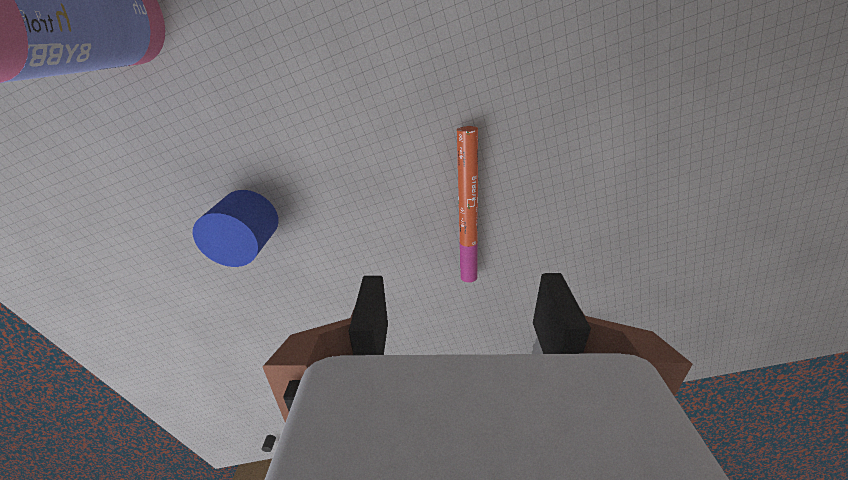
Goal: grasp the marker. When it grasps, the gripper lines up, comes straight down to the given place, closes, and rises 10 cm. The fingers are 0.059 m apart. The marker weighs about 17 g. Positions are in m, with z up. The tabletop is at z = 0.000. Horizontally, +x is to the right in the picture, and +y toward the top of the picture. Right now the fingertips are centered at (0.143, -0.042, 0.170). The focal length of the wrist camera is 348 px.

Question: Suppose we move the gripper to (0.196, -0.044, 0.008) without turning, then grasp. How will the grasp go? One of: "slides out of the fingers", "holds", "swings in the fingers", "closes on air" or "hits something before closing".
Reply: hits something before closing

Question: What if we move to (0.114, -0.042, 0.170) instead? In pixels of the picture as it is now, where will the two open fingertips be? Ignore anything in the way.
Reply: (311, 300) and (460, 298)

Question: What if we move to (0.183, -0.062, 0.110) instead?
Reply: (468, 258) and (573, 256)

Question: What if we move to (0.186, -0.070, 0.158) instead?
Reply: (483, 329) and (611, 328)

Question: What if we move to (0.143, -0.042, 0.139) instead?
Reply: (393, 257) and (518, 255)
